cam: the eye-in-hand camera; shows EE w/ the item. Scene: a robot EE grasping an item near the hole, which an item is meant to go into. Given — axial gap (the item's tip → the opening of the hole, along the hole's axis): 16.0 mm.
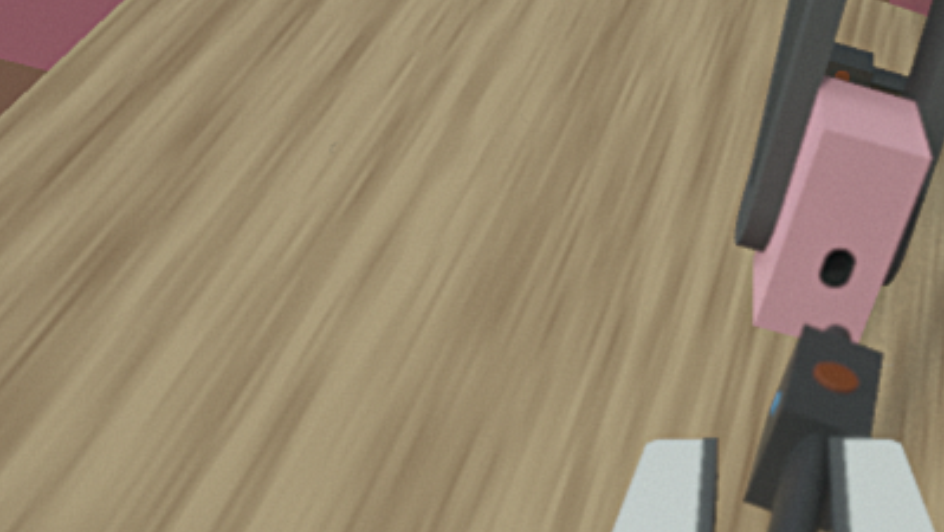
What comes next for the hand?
Swing the item's tail end 8.5° right and 3.9° away from the camera, pivoting on its tip. Move the item 1.3 mm right and 0.9 mm towards the camera. Then guide it straight in.
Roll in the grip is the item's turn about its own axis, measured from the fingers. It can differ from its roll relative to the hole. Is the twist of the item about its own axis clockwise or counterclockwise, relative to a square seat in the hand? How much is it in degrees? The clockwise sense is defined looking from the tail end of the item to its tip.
19.1° clockwise
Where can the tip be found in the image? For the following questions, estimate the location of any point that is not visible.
(834, 342)
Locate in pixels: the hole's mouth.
(837, 268)
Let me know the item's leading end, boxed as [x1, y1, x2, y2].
[816, 323, 851, 361]
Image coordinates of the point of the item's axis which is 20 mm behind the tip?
(813, 435)
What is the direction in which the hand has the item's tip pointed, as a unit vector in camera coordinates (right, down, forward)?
[0.14, -0.40, 0.91]
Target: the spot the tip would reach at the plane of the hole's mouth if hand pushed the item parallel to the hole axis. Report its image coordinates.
(827, 275)
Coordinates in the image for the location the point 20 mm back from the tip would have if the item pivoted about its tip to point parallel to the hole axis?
(844, 444)
